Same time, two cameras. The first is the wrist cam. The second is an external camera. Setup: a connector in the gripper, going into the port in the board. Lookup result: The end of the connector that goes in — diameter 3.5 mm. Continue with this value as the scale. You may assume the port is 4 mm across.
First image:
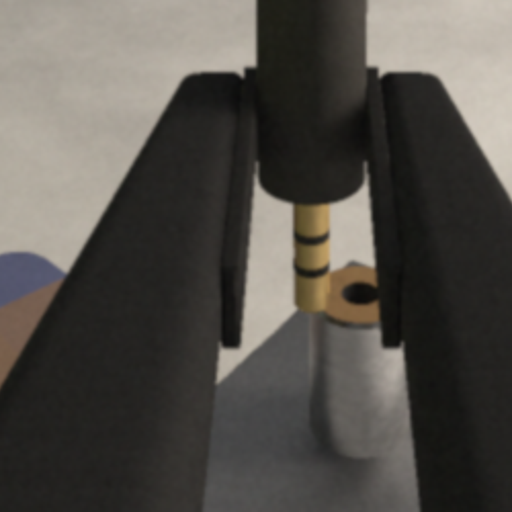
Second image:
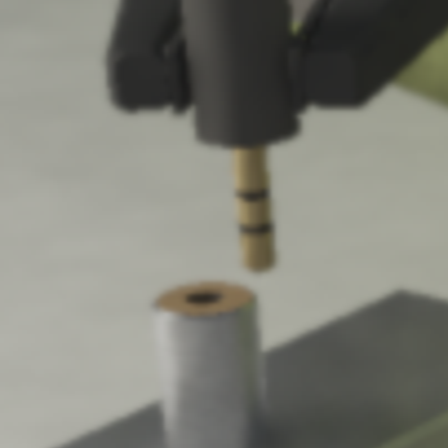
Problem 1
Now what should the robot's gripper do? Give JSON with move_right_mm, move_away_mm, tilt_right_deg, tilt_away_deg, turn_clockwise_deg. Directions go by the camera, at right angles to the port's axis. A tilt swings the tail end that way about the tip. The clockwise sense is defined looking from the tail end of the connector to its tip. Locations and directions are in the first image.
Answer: {"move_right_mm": 4.9, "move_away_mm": 4.3, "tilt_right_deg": 0, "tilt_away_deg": 0, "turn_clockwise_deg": 0}
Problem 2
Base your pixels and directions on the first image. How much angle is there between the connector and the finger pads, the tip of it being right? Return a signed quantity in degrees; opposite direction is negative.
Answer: 0.0
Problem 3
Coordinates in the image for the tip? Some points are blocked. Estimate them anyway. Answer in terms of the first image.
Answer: (311, 306)
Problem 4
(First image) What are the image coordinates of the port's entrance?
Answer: (360, 293)
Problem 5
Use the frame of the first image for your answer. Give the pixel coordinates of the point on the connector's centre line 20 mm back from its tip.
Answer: (311, 119)
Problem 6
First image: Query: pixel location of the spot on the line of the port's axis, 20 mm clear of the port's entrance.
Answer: (362, 113)
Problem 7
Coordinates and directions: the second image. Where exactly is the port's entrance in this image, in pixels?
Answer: (204, 298)
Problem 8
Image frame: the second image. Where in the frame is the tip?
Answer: (260, 269)
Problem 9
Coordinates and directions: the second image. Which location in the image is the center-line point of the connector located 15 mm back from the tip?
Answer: (247, 123)
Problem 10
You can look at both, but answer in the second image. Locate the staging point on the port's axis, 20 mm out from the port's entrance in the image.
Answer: (184, 100)
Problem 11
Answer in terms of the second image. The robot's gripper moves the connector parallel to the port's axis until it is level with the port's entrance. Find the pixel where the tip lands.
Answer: (261, 283)
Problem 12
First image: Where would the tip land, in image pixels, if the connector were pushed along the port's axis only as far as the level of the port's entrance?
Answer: (311, 319)
